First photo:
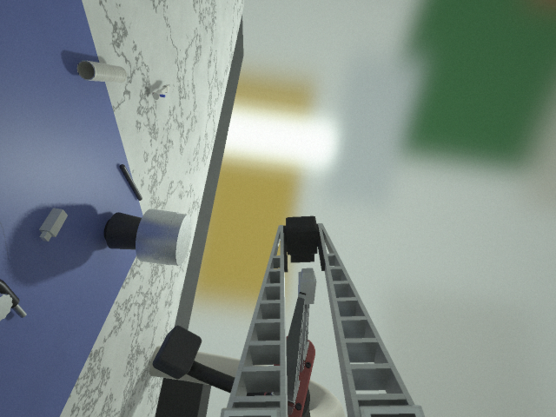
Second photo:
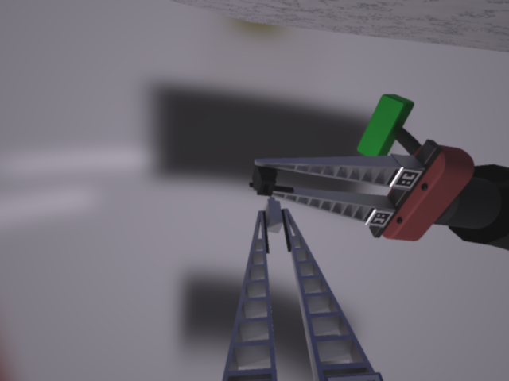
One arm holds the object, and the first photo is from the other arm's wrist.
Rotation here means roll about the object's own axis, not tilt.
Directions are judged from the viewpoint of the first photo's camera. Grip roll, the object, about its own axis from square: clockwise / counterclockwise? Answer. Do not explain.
counterclockwise
